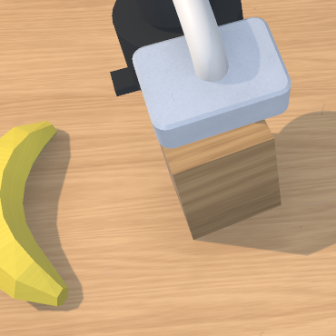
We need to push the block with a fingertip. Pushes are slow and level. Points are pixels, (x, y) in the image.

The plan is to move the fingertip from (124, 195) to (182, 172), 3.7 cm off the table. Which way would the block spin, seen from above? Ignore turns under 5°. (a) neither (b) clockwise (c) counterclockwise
a
